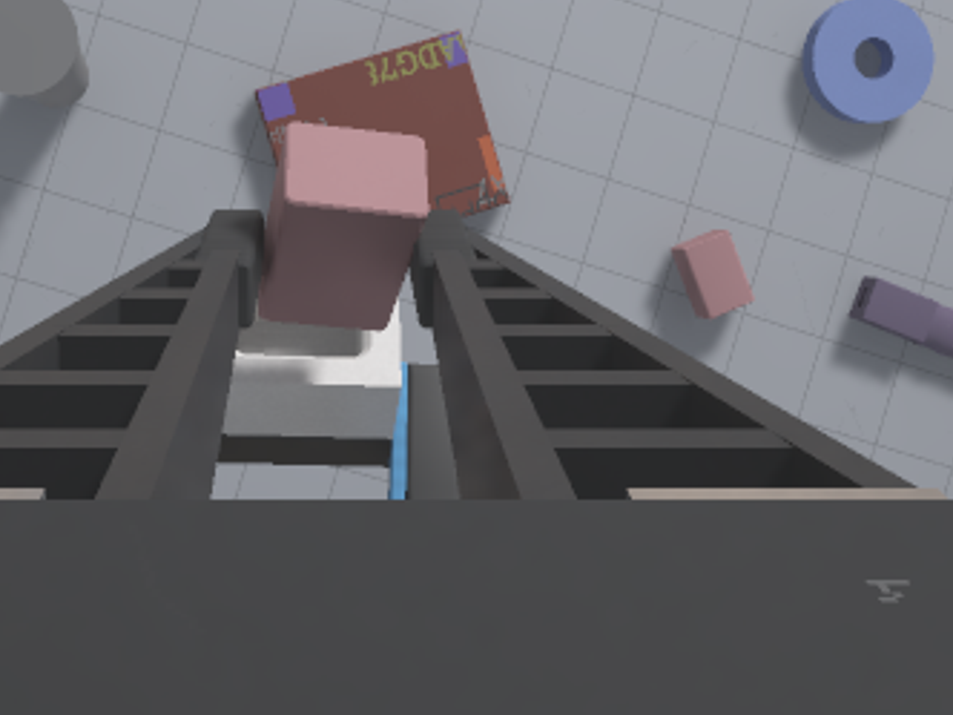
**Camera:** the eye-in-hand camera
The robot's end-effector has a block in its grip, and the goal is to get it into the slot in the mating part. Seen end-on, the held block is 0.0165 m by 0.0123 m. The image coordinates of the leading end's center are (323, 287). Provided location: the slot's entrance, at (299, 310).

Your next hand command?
Swing the block's rear end 6.8° left, pivoting on its leading end. Shift the block 2.9 mm left and 6.6 mm away from the camera. Then guide it straight in.

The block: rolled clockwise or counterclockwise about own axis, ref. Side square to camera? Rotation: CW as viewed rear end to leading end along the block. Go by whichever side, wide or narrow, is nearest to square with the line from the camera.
Counterclockwise

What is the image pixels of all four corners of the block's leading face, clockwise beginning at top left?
(260, 242), (385, 255), (387, 333), (257, 321)

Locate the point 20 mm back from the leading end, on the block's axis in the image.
(350, 189)

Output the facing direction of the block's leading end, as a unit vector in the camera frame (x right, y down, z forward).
[-0.17, 0.60, 0.78]

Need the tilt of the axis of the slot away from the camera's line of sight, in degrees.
34.4°

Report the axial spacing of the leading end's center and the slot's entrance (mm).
15.3 mm

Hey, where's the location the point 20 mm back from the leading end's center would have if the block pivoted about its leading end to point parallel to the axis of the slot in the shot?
(330, 188)

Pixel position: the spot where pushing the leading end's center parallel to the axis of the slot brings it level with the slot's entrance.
(318, 351)
